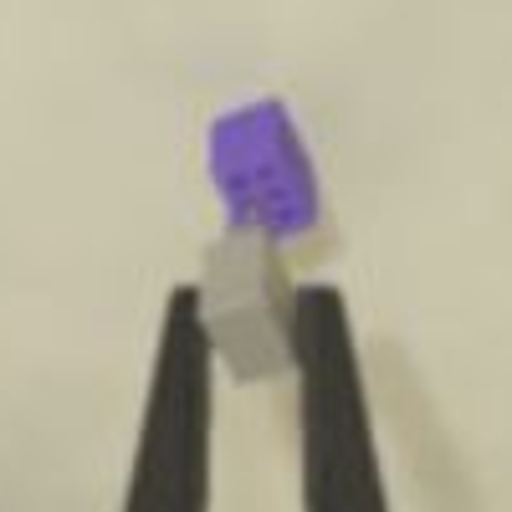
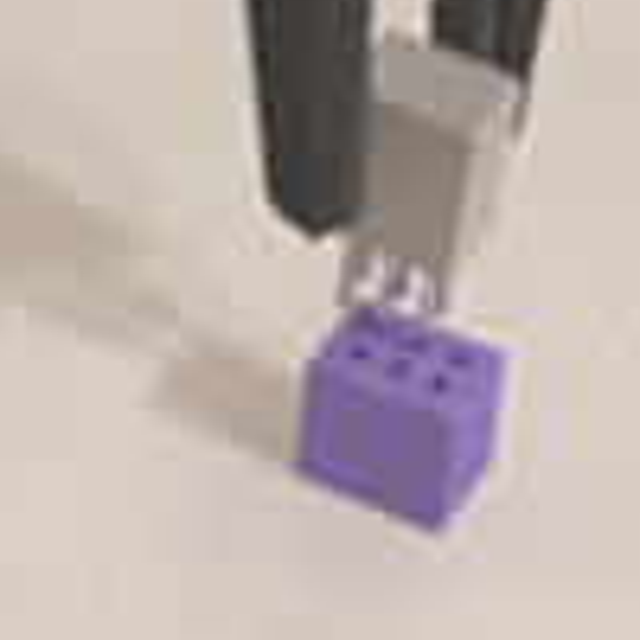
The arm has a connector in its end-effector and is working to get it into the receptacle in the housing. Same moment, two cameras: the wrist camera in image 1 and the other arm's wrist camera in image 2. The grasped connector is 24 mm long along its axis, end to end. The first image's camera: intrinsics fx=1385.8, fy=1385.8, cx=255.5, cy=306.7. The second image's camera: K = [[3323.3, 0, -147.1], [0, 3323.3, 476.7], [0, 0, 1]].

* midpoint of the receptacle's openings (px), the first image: (263, 201)
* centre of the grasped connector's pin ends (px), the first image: (252, 232)
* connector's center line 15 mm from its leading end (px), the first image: (251, 298)
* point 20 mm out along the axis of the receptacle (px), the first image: (263, 297)
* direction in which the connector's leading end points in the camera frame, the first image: [0.01, -0.58, 0.81]
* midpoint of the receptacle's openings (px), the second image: (407, 354)
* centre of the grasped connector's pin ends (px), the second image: (390, 307)
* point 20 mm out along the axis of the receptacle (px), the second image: (431, 159)
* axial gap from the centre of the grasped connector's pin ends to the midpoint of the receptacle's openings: 1.4 mm
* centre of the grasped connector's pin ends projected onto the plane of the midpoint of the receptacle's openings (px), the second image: (388, 320)
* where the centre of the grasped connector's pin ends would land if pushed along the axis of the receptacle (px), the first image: (253, 226)
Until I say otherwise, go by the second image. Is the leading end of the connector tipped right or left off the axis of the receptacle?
left
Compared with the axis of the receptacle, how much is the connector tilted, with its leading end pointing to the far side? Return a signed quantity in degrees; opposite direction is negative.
2
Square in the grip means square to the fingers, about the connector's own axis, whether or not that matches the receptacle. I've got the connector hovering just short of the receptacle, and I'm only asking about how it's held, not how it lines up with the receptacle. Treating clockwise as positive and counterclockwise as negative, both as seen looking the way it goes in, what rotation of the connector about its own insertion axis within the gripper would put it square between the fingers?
23°
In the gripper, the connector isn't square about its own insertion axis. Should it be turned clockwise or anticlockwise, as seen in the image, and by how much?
clockwise, 23°
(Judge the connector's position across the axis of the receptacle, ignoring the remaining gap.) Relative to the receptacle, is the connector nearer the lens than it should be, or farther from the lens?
Farther
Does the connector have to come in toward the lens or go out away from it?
in
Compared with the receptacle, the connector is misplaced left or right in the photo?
Left
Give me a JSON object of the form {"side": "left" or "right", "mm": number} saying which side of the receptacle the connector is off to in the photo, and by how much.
{"side": "left", "mm": 1.8}
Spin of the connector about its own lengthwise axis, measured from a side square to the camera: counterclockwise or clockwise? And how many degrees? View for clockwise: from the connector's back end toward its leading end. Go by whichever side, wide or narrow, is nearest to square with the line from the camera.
20 deg clockwise
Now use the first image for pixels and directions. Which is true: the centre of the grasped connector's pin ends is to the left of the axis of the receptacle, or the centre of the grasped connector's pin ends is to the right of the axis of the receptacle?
left
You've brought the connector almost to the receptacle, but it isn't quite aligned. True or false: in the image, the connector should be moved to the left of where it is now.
False
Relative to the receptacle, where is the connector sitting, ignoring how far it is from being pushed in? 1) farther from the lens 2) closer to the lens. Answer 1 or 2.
1
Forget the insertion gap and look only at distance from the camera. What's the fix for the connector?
Move it toward the camera.
